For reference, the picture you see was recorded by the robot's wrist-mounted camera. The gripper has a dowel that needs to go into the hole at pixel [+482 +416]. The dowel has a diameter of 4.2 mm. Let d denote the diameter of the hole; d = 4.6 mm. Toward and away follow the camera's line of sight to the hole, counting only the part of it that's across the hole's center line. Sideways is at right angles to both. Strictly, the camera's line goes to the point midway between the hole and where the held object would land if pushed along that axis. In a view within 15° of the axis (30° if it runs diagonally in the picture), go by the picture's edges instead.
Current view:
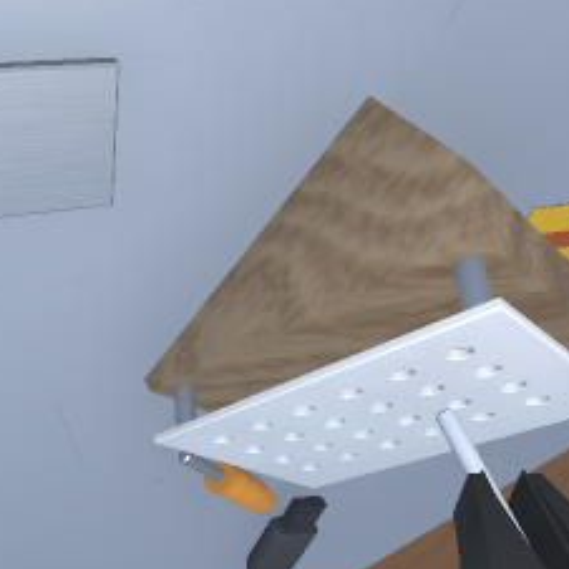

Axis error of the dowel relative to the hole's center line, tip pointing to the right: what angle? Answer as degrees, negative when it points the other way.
-16

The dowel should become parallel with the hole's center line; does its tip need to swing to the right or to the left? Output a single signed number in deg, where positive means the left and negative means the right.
-16

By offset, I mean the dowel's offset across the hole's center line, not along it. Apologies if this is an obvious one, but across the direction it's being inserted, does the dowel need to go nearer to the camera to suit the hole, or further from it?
further

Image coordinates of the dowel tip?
(443, 412)

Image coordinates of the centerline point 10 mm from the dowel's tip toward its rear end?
(465, 452)

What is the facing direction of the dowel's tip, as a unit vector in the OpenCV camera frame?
[-0.29, -0.85, 0.45]

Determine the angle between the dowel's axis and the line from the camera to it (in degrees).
74°

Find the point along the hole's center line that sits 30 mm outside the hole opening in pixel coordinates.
(513, 551)

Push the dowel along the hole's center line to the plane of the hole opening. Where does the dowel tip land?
(443, 409)
